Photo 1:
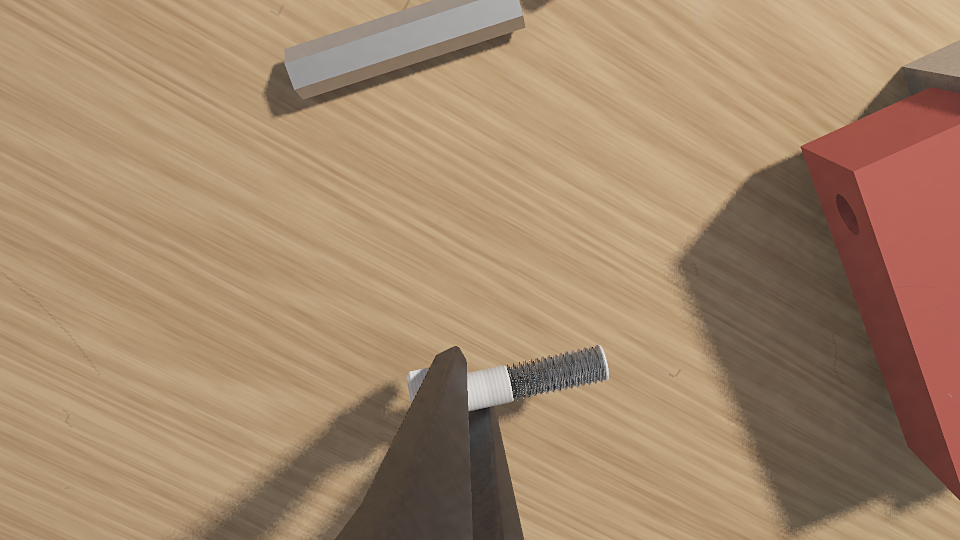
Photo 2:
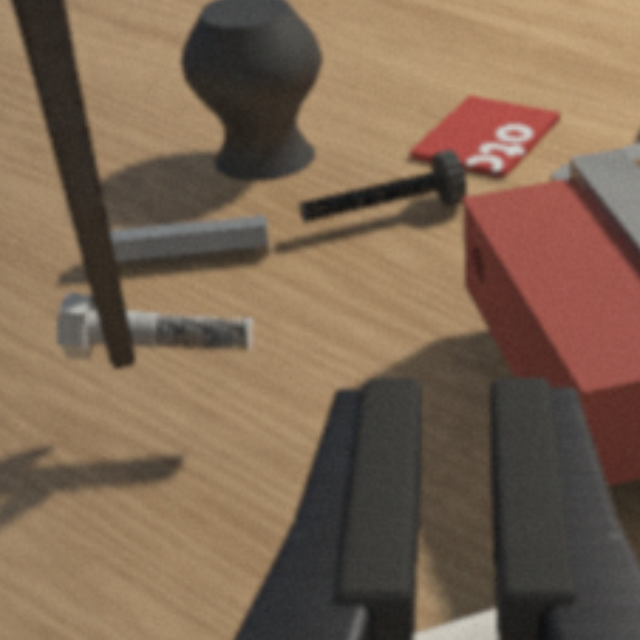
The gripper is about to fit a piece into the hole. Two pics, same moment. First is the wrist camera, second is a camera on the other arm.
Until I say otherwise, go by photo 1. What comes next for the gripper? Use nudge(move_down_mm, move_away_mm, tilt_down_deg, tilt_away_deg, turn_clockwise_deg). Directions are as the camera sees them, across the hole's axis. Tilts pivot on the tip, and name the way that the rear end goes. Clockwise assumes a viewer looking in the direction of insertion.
nudge(-5.7, -3.7, 11, 12, 0)
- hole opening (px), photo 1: x=847, y=214
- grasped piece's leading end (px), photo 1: x=603, y=362
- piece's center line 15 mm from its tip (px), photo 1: x=510, y=382
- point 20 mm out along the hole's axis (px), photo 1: x=719, y=270
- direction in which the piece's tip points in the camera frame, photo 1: [0.98, -0.20, 0.07]
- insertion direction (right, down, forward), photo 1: [0.90, -0.41, -0.12]
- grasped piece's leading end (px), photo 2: x=250, y=335
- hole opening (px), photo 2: x=478, y=264
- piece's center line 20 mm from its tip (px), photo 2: x=127, y=329
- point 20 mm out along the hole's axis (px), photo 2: x=367, y=285
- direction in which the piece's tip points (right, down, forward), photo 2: [1.00, 0.05, 0.07]
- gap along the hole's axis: 41.5 mm
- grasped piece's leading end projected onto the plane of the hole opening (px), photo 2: x=490, y=289
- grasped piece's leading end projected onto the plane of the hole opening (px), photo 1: x=858, y=252
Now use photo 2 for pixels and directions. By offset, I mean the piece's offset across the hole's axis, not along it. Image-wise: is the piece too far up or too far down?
Too far down
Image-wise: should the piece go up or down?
Up
